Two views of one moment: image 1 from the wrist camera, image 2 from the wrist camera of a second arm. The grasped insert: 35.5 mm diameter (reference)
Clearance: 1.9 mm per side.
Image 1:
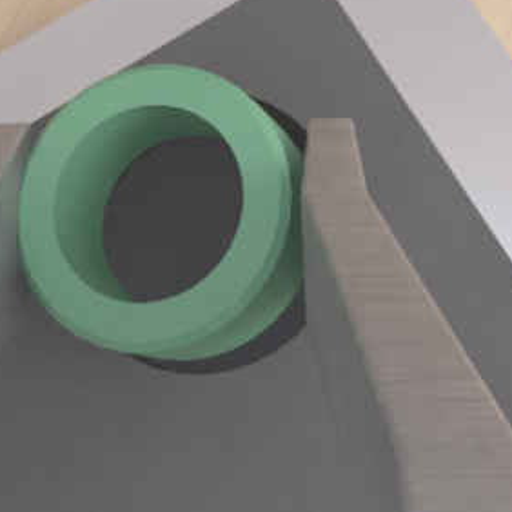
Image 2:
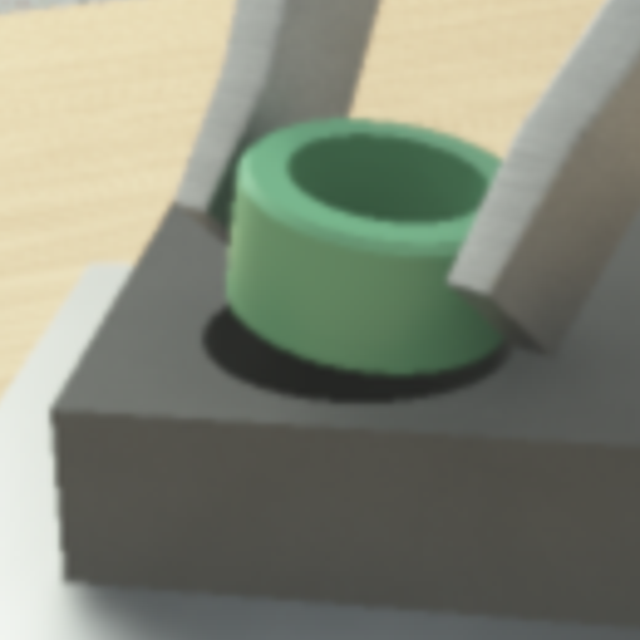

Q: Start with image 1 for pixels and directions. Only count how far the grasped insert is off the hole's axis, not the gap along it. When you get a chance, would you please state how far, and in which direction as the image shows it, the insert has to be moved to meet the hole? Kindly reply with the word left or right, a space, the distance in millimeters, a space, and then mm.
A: right 1.3 mm

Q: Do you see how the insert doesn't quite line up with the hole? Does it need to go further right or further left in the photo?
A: It needs to go further right.

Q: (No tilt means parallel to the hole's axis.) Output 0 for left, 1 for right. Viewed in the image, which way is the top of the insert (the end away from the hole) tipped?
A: 0

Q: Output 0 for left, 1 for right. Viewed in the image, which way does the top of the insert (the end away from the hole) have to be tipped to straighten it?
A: 1
